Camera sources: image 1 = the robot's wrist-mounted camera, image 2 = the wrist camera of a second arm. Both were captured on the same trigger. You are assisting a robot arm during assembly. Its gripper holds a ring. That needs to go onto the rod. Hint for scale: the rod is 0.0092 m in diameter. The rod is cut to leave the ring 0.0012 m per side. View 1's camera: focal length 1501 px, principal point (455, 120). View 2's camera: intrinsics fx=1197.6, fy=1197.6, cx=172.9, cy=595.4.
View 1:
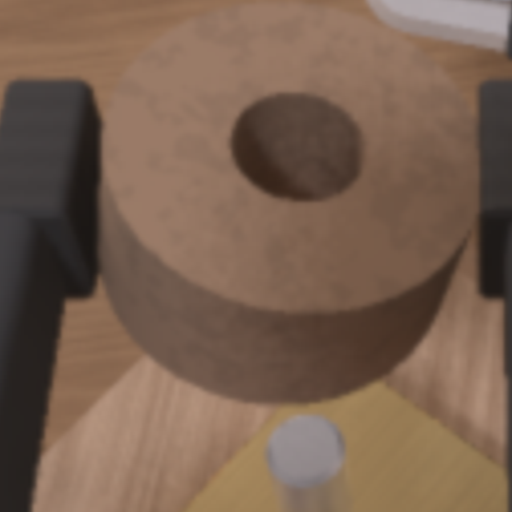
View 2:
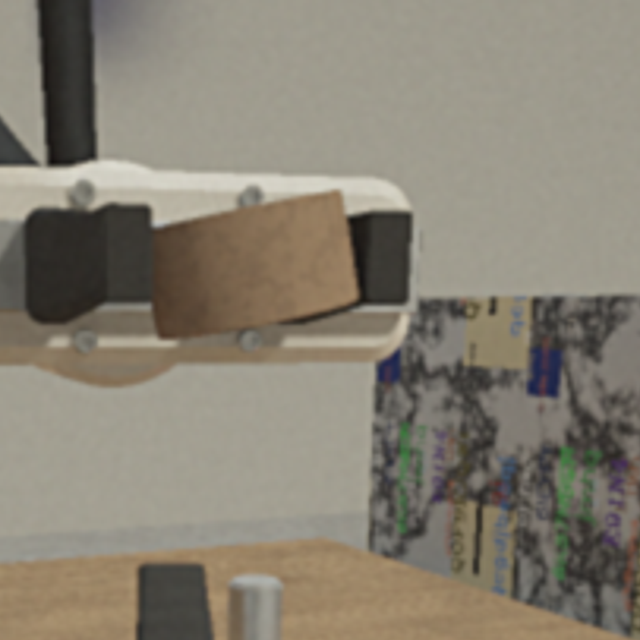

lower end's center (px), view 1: (276, 249)
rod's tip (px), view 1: (305, 447)
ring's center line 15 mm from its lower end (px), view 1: (296, 157)
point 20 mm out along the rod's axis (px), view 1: (290, 365)
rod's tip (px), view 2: (255, 580)
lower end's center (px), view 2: (257, 319)
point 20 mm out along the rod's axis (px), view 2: (258, 460)
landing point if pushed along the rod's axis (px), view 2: (251, 580)
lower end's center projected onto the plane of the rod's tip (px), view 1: (311, 447)
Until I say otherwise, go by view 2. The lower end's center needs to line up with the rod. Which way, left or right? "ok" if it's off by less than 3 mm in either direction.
ok
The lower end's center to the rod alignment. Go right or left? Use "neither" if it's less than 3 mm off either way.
neither
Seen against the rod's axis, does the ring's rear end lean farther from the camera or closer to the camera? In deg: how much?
closer, 4°
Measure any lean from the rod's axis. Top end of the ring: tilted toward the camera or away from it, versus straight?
Toward
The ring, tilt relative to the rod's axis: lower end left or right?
right
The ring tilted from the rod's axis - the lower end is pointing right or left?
right
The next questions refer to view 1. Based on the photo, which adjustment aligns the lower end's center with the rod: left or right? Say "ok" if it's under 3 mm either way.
ok
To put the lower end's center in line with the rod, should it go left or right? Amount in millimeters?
left, 1 mm
